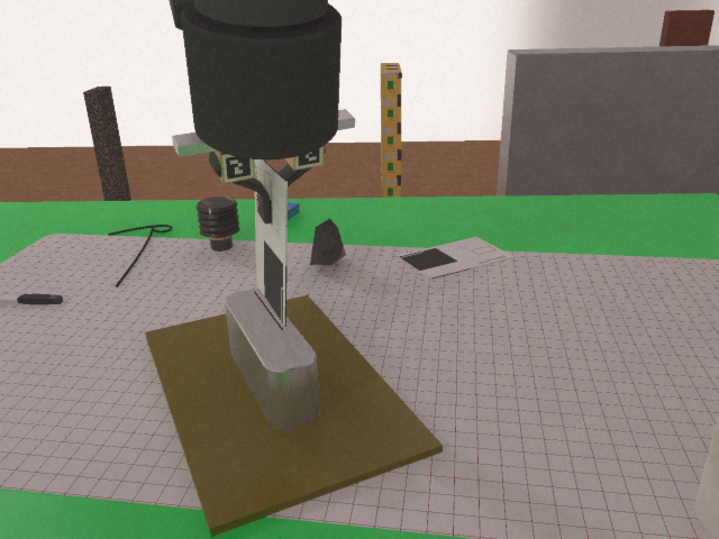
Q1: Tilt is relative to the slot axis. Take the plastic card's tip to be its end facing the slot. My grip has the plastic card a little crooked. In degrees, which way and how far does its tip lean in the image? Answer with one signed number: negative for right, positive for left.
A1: 4°
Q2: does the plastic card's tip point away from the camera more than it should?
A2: yes
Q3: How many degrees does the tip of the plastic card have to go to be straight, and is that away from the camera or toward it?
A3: 2°, toward the camera
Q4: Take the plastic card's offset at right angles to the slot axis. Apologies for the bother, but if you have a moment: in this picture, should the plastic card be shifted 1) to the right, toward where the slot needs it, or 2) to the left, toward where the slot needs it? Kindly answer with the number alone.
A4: 2
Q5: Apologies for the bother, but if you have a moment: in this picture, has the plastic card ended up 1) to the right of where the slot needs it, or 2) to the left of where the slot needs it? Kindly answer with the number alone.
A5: 1
